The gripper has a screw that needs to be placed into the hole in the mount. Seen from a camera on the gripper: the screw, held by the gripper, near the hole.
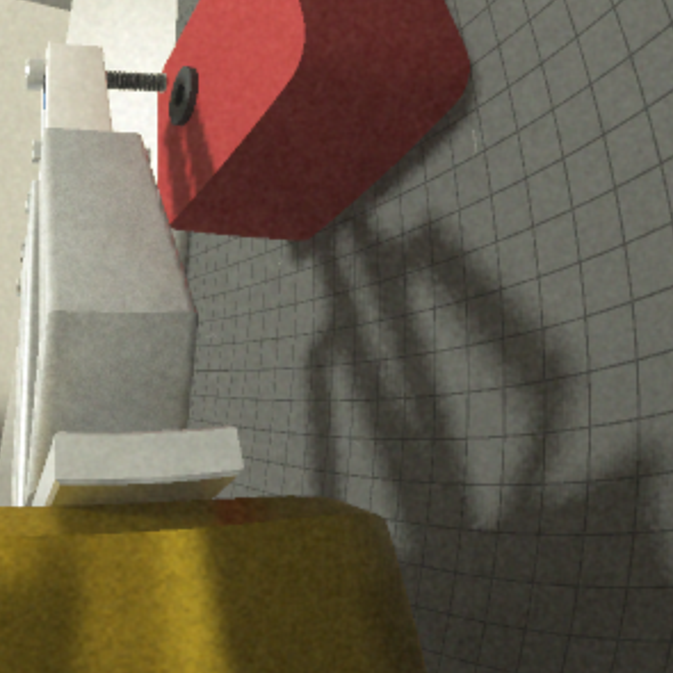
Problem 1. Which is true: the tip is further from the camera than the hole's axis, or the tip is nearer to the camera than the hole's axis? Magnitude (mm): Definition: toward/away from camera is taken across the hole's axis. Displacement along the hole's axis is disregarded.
further, 4 mm
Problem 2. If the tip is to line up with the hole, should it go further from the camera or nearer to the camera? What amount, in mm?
nearer, 4 mm
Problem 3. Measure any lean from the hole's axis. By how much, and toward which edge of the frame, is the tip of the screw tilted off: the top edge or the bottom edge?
8° toward the top edge
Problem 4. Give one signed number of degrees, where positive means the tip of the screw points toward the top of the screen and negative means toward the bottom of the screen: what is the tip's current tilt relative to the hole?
8
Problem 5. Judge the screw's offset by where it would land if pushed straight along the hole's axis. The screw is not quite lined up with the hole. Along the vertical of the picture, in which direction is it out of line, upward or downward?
Upward
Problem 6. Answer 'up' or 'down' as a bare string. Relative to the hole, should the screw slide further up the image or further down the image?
down
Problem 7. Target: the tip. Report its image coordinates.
(165, 83)
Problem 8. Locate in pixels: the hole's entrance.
(179, 95)
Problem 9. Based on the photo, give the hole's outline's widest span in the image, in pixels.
26 px
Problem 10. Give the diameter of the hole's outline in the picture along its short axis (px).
8 px
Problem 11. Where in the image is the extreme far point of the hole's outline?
(175, 94)
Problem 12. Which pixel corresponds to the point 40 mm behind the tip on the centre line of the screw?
(26, 73)
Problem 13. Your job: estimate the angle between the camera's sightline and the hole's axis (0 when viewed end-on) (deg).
72°
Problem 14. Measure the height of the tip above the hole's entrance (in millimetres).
4 mm
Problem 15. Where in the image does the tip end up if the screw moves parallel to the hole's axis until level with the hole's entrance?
(177, 85)
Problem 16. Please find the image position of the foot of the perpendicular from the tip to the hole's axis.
(167, 93)
